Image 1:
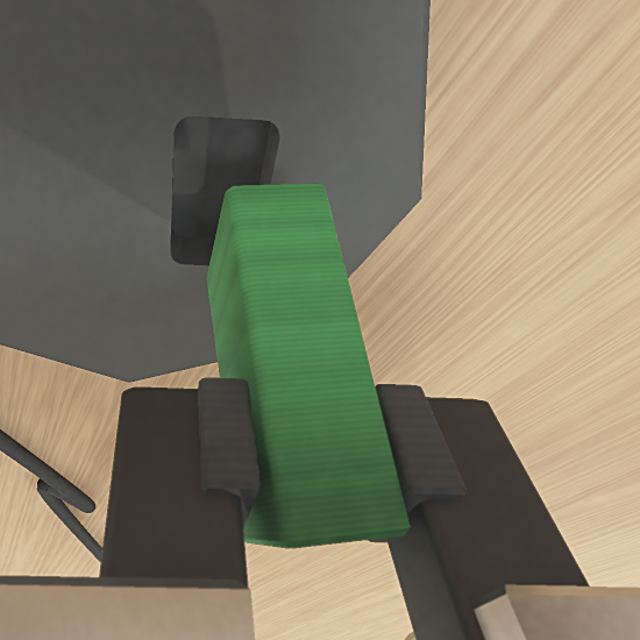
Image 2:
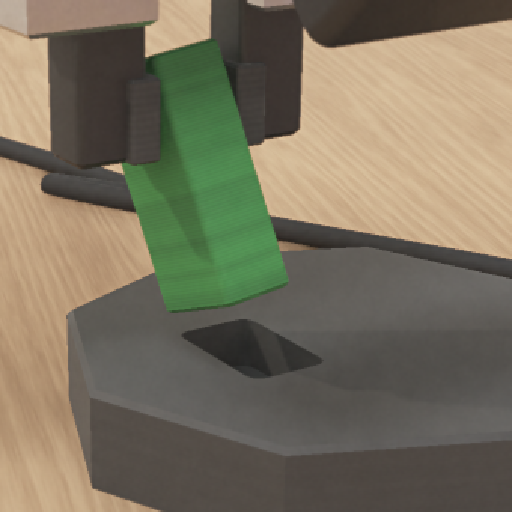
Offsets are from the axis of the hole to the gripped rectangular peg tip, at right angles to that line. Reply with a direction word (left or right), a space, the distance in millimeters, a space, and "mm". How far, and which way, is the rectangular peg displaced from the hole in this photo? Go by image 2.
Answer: left 4 mm

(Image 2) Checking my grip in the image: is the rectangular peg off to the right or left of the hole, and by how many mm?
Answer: Left, 4 mm

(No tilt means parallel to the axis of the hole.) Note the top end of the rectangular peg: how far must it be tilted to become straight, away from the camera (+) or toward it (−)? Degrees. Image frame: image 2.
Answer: -14.3°

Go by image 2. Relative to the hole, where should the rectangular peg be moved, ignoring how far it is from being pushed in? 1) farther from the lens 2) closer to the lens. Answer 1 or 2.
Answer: 1

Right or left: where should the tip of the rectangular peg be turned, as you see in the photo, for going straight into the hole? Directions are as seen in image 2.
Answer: left

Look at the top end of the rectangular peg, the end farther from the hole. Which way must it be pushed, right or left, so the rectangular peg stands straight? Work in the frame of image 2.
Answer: Right
